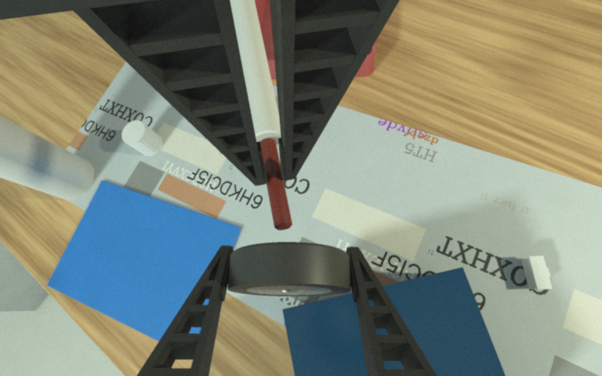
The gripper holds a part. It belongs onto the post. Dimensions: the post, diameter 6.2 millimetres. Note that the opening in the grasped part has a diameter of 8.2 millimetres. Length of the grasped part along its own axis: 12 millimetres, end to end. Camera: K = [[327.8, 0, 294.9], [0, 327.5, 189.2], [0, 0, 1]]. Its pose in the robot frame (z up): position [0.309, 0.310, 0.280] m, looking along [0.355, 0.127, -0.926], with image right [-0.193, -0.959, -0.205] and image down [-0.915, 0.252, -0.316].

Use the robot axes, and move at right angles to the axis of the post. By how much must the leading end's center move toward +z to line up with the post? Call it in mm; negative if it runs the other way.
7.8

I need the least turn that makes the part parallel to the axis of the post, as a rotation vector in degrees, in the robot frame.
[0, -5, 11]

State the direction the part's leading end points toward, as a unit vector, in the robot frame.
[0.98, -0.19, -0.07]

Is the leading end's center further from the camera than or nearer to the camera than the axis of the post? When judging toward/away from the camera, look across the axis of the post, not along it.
further

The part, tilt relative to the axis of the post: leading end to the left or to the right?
right

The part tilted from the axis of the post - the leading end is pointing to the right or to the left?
right

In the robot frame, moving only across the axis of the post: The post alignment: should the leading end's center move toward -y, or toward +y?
-y
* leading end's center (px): (289, 255)
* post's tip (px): (283, 228)
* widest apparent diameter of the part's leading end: 118 px
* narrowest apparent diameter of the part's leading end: 25 px
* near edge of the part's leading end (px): (287, 241)
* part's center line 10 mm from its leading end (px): (289, 285)
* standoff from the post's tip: 8.0 mm
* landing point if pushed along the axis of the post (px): (285, 233)
